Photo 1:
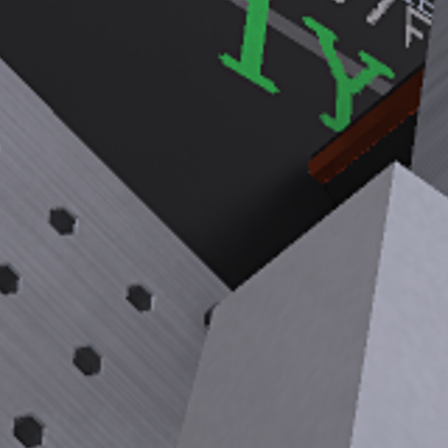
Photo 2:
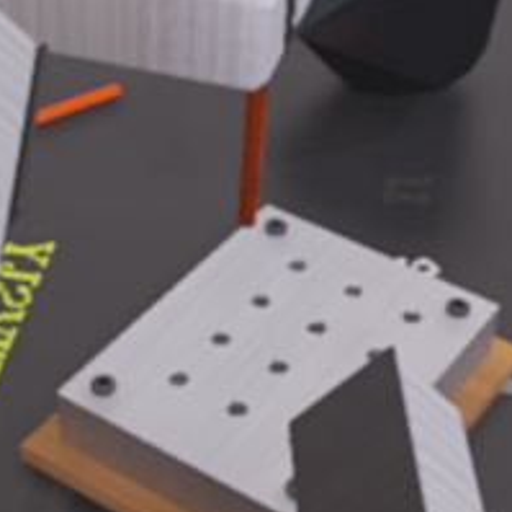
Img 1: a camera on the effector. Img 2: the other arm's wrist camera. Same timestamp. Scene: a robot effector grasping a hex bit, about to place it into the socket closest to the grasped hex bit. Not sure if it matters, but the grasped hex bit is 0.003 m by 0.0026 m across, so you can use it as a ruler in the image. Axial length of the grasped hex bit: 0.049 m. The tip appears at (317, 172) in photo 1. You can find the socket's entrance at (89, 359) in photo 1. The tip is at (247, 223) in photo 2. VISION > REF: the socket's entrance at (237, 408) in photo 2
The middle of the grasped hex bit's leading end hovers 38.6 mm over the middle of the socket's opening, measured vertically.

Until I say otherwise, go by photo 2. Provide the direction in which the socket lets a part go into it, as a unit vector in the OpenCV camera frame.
[-0.02, 0.79, 0.61]
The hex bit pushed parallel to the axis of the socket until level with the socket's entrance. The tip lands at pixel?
(236, 408)
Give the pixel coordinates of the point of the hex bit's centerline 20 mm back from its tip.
(255, 113)
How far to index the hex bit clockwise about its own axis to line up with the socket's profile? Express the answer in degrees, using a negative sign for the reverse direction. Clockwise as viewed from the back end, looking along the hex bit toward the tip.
17
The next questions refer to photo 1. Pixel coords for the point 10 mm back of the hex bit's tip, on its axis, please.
(385, 117)
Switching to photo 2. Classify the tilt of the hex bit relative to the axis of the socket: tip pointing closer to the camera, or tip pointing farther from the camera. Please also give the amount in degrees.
farther, 1 degree
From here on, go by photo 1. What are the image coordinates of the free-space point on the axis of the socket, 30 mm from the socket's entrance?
(262, 216)
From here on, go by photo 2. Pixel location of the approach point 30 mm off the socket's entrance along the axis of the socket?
(245, 267)
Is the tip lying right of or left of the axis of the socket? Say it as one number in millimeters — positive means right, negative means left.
-0.1
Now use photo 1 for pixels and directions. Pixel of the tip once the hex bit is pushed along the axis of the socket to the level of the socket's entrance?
(89, 360)
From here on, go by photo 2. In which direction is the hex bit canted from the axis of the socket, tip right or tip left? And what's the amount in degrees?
left, 1 degree
